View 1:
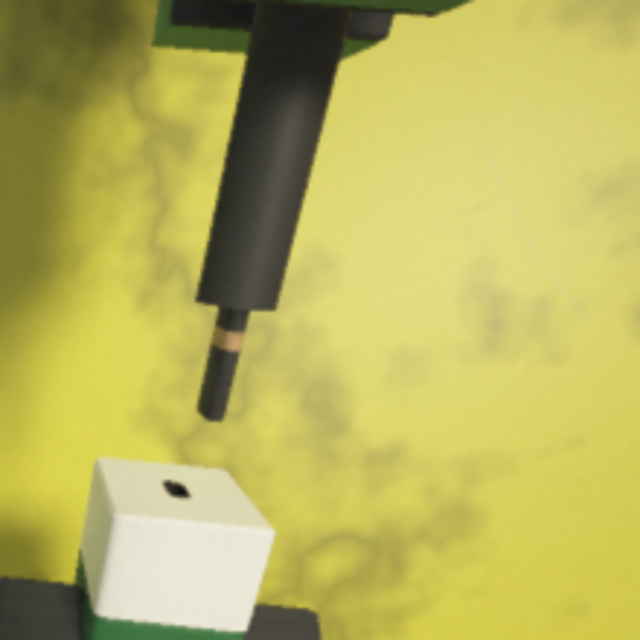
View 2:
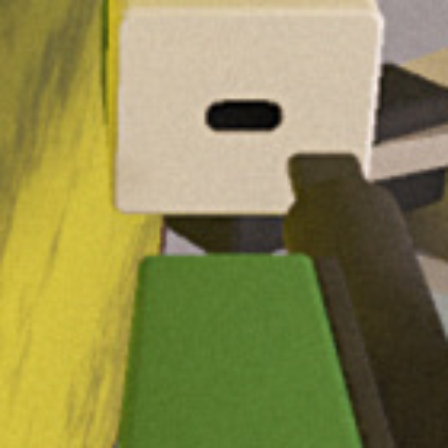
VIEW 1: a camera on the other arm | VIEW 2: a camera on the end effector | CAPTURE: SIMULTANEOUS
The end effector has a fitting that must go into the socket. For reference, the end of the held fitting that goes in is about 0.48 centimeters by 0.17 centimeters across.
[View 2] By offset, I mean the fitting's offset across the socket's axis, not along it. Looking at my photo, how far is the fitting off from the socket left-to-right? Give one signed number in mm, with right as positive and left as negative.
+4.1 mm

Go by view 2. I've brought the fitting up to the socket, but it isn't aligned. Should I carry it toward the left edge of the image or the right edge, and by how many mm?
The left edge, 4.1 mm

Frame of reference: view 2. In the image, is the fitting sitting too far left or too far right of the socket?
Right
